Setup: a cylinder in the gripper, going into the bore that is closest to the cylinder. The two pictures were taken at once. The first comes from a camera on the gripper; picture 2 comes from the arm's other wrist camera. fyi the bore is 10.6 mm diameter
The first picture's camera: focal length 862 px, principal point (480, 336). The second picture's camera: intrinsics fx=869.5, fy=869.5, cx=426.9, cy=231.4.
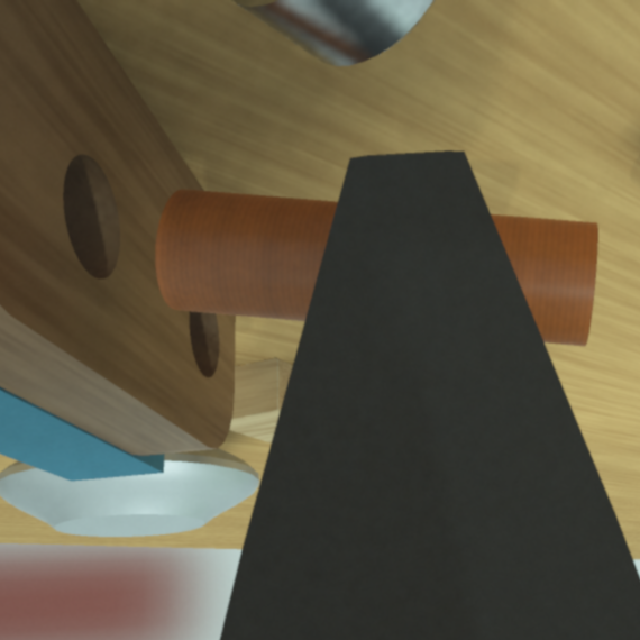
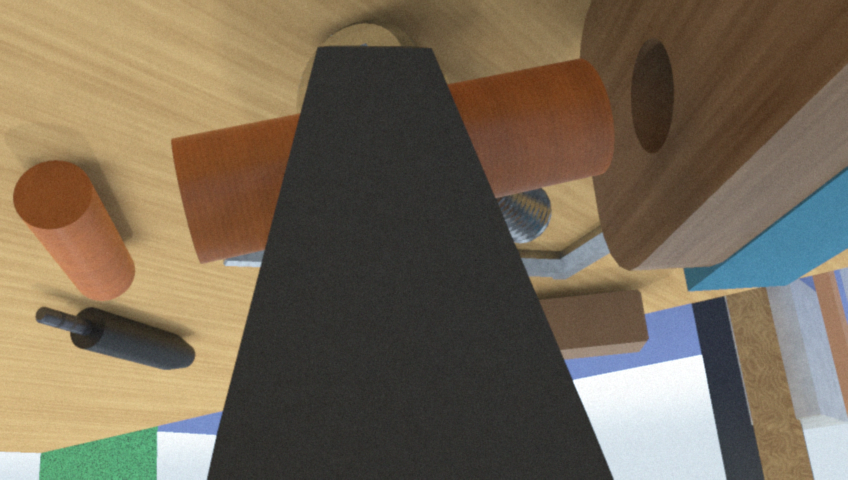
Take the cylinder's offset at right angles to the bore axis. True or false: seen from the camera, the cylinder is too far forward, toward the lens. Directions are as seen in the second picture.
True

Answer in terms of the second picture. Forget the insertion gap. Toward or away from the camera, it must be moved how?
Away from the camera

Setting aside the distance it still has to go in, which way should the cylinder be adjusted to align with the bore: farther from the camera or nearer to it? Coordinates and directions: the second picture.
Farther

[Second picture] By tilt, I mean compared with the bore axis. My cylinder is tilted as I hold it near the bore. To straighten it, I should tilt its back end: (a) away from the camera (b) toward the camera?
a

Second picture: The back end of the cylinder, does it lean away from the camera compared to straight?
No

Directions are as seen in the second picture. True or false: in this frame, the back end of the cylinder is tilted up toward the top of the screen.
False

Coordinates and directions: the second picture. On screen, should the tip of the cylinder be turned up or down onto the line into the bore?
down

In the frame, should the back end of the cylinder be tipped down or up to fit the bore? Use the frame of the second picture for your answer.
up

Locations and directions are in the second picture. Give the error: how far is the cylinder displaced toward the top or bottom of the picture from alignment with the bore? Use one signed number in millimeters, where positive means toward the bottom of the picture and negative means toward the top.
+2 mm

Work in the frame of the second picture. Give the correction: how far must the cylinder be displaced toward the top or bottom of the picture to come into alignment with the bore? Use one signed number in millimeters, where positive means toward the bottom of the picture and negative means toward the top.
-2 mm

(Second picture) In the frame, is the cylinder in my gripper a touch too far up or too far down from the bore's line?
down
